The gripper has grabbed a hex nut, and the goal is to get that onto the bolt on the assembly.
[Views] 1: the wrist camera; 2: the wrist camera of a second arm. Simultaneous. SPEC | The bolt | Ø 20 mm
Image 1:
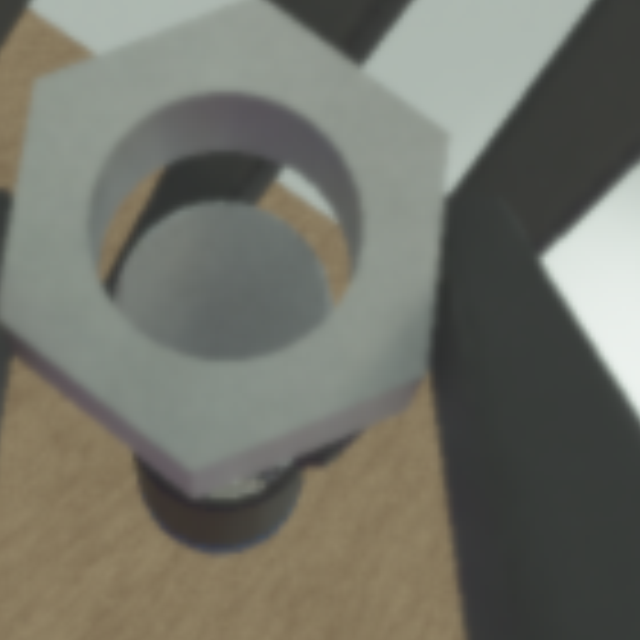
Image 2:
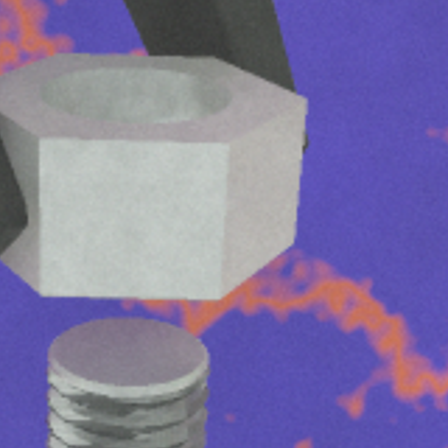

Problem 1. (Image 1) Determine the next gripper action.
It's lined up and straight, so guide it straight on.
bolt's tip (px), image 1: [223, 306]
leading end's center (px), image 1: [224, 272]
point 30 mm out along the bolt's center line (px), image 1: [225, 226]
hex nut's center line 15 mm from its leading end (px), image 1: [225, 229]
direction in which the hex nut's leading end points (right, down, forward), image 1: [0.02, 0.35, 0.94]
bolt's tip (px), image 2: [128, 350]
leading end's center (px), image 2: [131, 240]
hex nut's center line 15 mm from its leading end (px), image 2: [135, 112]
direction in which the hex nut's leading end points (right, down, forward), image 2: [-0.03, 0.87, 0.48]
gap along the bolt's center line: 14.0 mm
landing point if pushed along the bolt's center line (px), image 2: [128, 350]
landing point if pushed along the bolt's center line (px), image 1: [223, 306]
